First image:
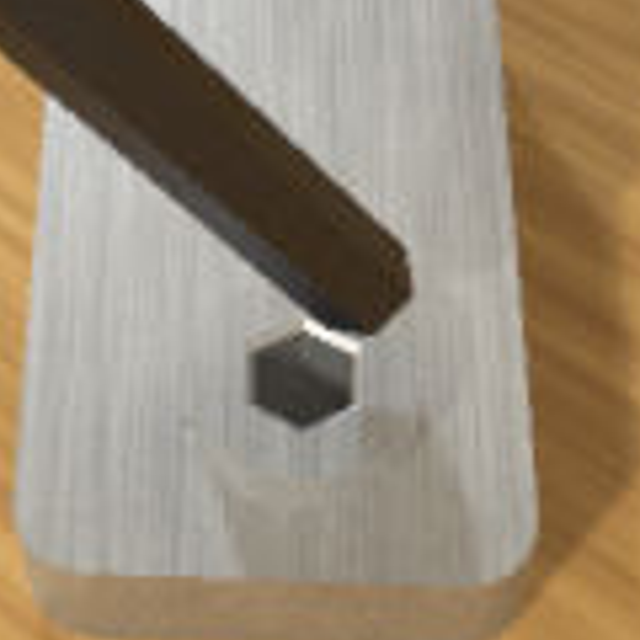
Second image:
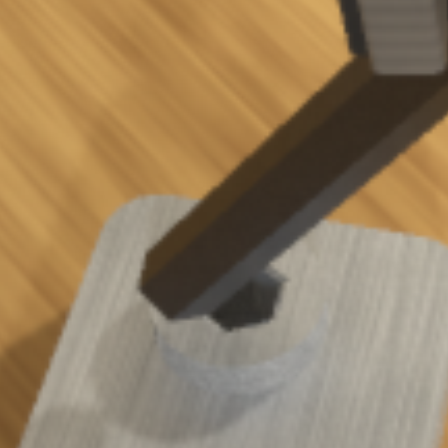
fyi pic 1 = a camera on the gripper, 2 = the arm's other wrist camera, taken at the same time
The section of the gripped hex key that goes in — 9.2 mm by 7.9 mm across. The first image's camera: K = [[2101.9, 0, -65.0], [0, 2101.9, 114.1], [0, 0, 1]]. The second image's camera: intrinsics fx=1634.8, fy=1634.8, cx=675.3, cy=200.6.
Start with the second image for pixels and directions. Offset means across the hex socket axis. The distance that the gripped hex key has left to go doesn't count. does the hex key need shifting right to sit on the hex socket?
yes

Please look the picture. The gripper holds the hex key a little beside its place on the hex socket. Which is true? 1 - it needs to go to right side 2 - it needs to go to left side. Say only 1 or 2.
1

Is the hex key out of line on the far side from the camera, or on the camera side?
On the camera side, 2 mm.

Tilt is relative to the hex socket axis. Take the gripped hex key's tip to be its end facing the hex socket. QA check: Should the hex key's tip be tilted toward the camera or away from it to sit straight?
The tip should be tilted 12° toward the camera.

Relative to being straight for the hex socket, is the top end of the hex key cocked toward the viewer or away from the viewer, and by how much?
Toward the viewer, 12°

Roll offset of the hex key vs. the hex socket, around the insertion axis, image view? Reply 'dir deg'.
ccw 6

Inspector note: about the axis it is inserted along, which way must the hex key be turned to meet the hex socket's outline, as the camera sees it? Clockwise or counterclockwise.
clockwise

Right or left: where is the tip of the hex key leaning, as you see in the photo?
left

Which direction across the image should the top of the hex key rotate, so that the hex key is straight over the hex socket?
Left
